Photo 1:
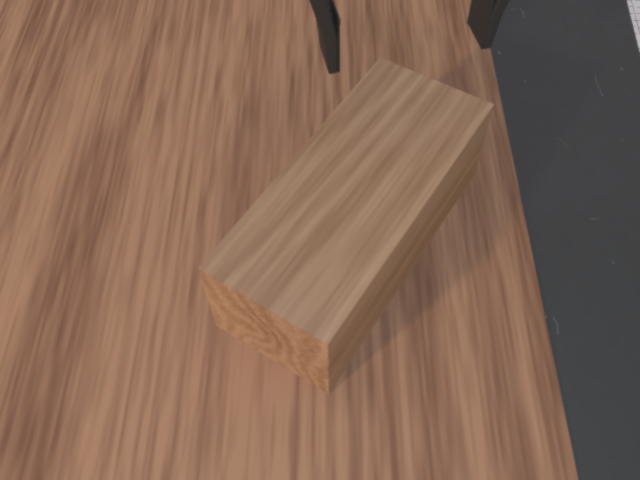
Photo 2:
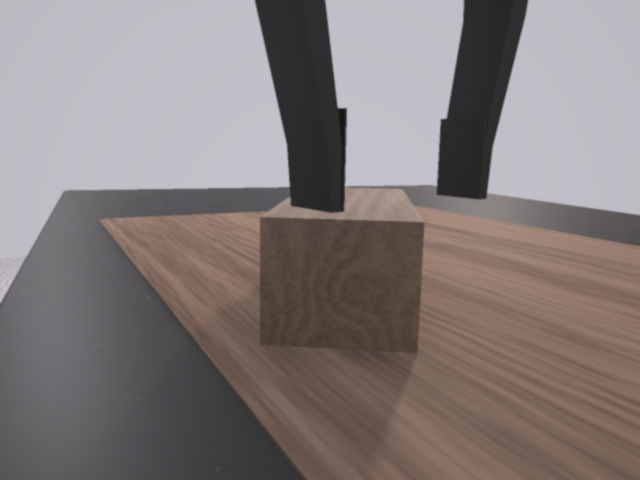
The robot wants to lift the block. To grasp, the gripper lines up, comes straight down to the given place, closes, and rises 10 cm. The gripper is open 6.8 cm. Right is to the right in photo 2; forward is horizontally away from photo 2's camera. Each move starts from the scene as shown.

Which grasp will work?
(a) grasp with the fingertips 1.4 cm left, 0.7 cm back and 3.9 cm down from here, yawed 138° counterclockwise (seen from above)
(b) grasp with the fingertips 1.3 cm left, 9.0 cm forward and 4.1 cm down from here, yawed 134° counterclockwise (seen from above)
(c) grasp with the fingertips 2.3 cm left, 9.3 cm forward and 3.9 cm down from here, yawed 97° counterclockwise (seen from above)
(b)
